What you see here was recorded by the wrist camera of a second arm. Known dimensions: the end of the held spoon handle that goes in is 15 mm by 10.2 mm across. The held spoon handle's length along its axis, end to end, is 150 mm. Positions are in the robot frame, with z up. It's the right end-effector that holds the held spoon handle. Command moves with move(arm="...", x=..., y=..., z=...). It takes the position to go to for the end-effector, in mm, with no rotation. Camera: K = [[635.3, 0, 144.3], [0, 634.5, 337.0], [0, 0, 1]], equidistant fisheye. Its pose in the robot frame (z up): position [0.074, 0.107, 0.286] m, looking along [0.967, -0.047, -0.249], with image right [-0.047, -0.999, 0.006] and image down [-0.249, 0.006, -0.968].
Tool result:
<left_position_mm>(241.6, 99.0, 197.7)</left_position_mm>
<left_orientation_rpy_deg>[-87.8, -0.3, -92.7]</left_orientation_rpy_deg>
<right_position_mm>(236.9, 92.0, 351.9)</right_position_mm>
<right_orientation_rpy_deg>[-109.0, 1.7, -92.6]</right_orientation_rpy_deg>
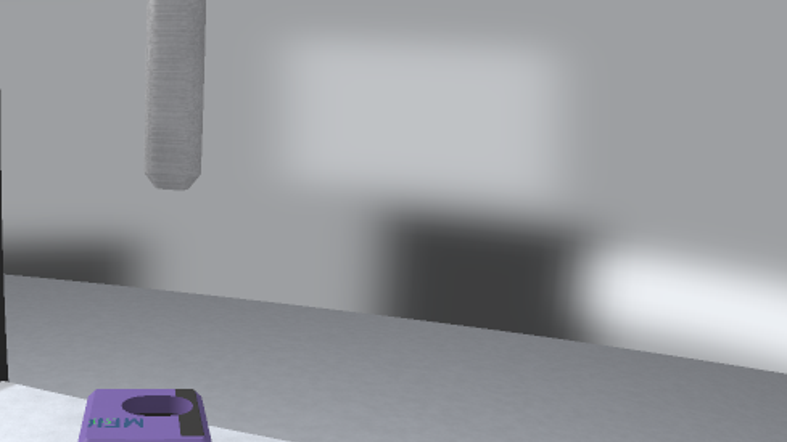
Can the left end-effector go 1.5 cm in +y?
move(arm="left", x=241.6, y=114.0, z=197.7)
